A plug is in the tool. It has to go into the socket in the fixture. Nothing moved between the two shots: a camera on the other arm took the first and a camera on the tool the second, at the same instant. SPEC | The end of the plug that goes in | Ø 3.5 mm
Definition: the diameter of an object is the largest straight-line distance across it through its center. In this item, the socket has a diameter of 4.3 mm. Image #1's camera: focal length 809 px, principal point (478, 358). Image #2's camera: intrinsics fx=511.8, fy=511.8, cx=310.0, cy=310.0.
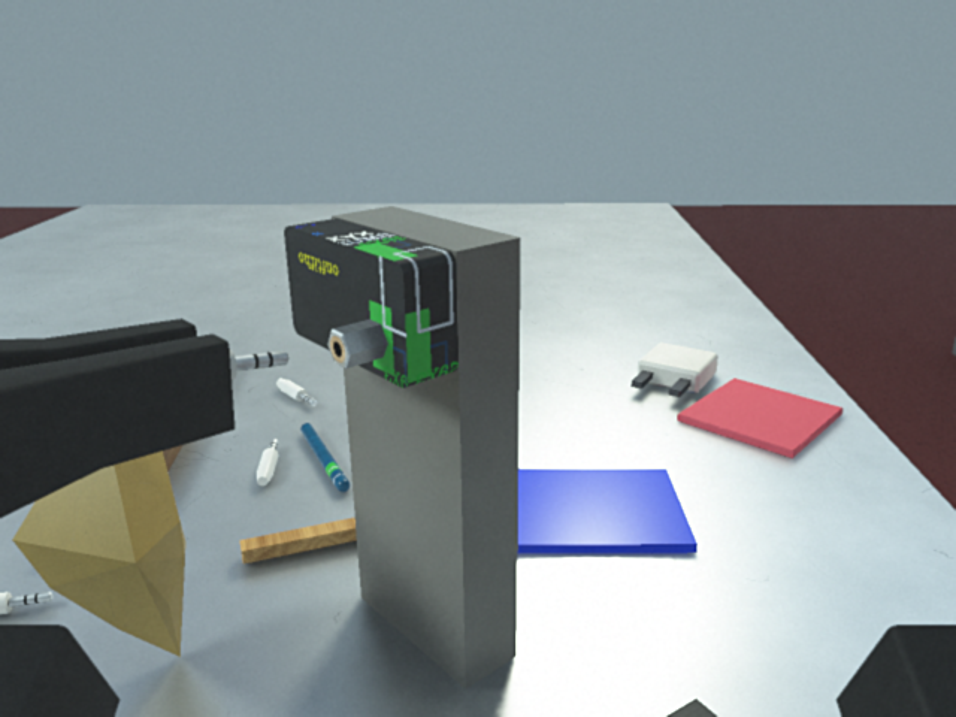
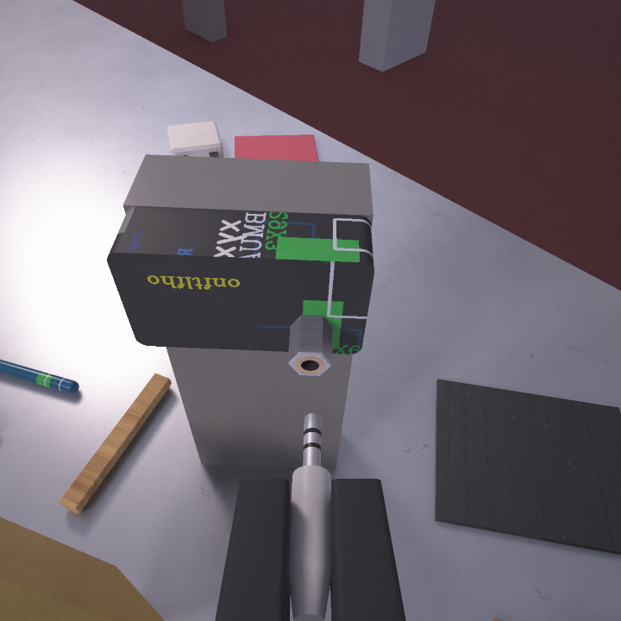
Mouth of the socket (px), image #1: (337, 349)
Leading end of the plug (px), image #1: (286, 357)
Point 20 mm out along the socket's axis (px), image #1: (263, 370)
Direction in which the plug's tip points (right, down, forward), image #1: [0.75, -0.11, 0.66]
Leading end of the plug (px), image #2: (312, 416)
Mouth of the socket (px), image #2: (310, 365)
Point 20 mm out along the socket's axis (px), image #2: (307, 445)
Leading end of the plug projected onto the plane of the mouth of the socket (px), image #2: (314, 360)
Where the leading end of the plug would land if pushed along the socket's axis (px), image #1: (339, 342)

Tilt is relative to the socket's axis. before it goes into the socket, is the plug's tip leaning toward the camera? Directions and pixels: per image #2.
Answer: no

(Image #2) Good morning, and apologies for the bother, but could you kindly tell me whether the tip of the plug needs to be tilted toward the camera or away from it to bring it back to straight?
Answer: Toward

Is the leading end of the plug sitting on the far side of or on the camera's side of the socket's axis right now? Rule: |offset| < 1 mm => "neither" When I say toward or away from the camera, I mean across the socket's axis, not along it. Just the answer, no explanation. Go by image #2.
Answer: Camera's side

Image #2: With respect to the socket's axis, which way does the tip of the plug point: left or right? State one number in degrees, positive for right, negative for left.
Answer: -1

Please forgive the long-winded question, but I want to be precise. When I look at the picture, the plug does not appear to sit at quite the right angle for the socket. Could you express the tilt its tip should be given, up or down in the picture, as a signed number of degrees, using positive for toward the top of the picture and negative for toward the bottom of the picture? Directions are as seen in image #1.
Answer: +7°

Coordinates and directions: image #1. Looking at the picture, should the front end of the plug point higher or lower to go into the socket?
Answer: higher

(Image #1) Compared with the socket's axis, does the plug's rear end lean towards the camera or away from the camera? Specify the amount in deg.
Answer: Towards, 4°

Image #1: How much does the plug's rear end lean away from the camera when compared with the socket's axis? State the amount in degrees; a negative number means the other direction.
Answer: -4
